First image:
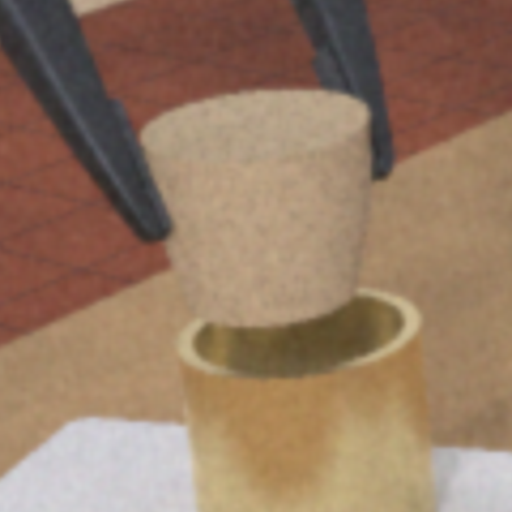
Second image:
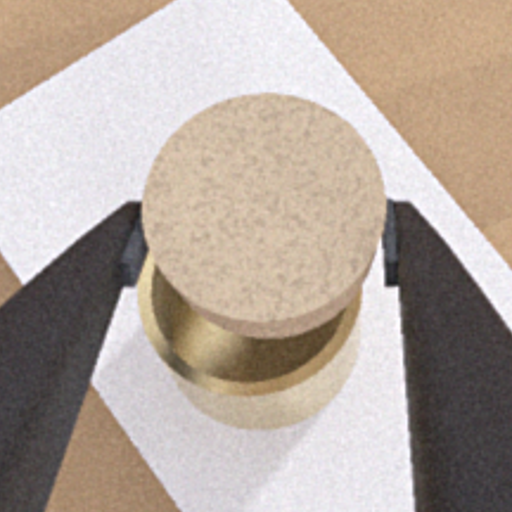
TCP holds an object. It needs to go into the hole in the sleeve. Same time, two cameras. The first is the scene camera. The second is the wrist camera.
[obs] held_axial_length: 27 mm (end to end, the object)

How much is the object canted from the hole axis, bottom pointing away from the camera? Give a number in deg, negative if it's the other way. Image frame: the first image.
0
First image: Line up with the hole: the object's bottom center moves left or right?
Right
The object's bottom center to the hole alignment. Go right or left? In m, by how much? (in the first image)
0.0033 m right
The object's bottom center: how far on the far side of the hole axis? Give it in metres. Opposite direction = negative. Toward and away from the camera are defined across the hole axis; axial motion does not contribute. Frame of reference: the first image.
-0.0037
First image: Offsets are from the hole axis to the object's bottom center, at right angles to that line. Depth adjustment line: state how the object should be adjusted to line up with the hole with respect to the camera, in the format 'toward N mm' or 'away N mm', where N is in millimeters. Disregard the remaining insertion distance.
away 3.7 mm
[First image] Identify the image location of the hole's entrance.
[298, 331]
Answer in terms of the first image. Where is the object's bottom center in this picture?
[273, 294]
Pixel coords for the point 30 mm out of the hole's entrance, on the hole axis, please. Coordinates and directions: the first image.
[279, 146]
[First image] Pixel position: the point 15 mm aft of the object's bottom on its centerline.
[263, 201]
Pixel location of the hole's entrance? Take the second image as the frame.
[250, 285]
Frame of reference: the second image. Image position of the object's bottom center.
[275, 259]
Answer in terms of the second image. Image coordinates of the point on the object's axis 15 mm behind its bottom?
[270, 230]
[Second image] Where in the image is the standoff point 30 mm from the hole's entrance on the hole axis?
[235, 227]
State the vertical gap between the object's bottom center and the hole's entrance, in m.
0.0078
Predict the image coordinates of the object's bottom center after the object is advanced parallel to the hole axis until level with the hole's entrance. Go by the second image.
[278, 273]
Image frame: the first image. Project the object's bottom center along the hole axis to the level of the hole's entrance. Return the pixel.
[278, 342]
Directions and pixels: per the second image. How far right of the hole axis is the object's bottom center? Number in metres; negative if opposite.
0.0049
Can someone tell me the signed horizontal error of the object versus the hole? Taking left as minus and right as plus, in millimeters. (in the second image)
+4.9 mm
